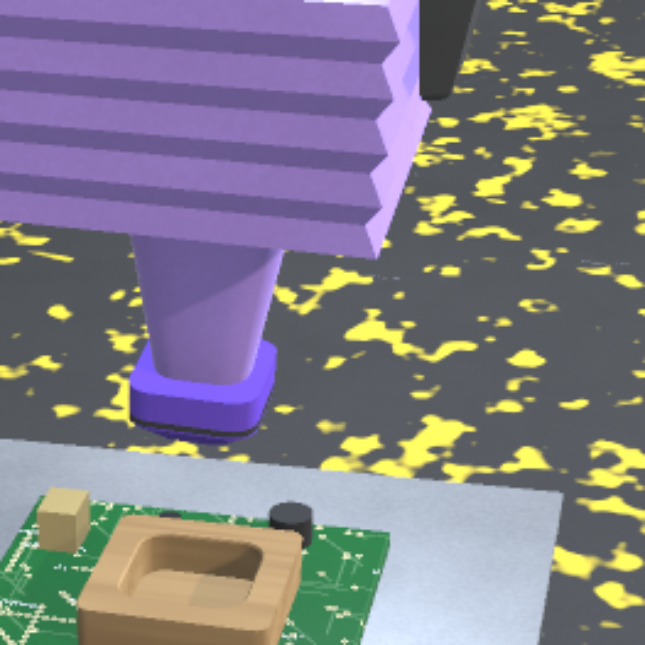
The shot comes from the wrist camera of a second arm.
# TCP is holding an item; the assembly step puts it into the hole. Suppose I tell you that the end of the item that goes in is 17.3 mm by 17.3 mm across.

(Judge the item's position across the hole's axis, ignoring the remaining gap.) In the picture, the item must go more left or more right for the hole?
More left
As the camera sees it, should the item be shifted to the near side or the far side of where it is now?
the near side
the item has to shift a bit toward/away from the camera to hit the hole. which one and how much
toward, 4.9 mm
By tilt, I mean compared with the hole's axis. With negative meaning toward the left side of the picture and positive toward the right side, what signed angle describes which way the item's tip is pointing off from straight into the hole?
-2°
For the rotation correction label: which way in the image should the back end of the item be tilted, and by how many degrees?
Left, 2°
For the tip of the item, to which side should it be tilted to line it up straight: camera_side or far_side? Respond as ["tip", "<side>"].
["tip", "camera_side"]
